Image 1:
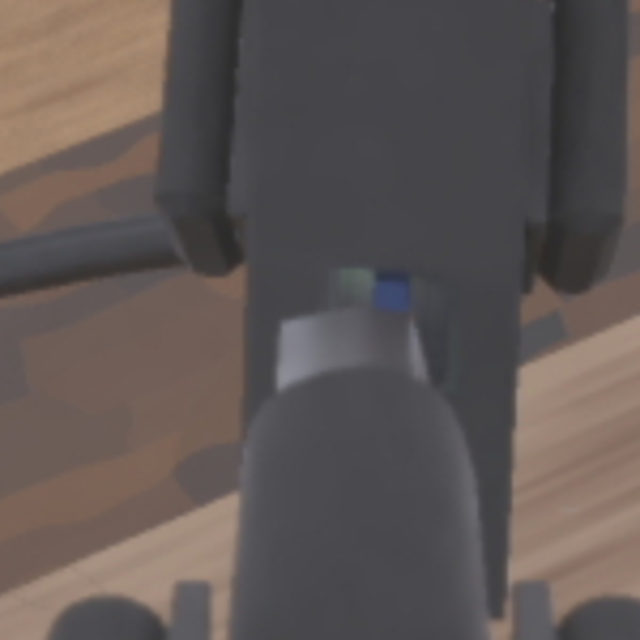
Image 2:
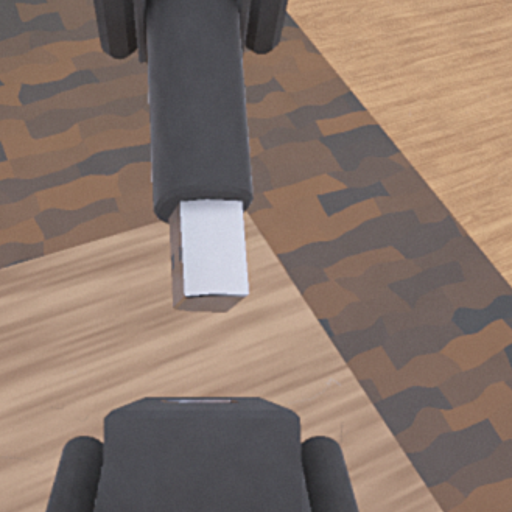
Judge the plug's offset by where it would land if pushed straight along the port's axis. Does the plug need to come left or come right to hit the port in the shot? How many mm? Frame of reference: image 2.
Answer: Left, 1 mm
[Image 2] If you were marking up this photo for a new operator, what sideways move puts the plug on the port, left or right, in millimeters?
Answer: Left, 1 mm
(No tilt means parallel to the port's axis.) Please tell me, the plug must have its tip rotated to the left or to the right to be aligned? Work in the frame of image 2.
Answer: To the left.
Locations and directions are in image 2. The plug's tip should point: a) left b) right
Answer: a
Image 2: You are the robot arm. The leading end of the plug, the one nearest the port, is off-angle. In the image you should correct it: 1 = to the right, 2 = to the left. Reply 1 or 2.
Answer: 2
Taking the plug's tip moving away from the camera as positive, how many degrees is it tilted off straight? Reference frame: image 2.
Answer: -9°
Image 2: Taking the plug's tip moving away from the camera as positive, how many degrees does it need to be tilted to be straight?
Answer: 9°
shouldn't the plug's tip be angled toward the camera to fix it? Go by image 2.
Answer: no
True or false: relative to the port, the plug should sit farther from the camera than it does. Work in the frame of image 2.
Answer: True
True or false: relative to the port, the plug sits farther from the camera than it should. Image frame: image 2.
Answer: False
